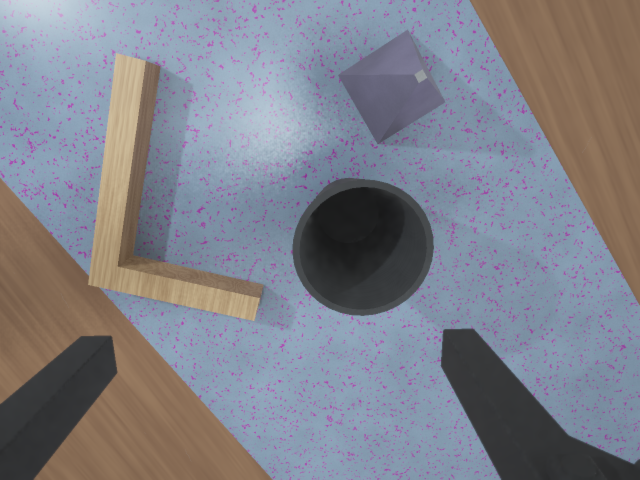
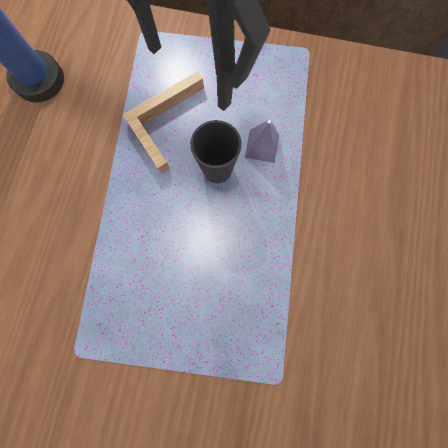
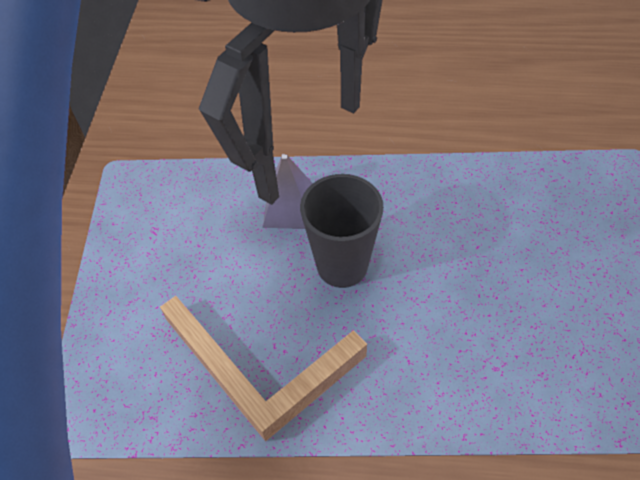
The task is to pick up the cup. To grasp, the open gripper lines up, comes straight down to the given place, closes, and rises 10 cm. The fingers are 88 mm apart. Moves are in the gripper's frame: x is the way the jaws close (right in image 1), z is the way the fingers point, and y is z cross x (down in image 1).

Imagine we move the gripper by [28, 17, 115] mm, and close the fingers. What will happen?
It's held firmly, and lifts cleanly.

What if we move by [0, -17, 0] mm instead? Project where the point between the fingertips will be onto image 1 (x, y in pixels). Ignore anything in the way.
[276, 293]

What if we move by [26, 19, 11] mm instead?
[367, 388]

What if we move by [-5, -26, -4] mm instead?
[255, 266]

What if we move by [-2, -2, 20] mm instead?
[277, 312]
